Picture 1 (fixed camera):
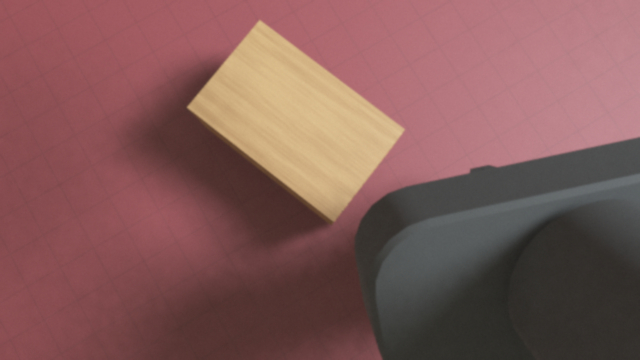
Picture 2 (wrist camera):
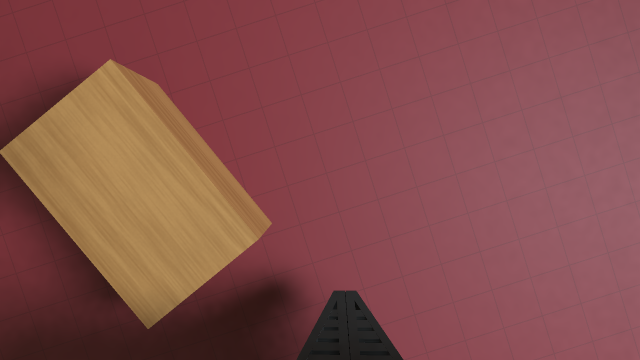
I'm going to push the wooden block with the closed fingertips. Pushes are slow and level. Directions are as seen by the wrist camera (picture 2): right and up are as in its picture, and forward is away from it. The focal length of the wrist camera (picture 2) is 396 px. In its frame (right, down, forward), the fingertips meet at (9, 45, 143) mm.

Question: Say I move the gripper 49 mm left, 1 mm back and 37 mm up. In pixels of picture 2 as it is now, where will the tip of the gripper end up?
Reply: (208, 201)

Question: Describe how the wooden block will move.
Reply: It slides, and turns counterclockwise by about 10° (seen from above).
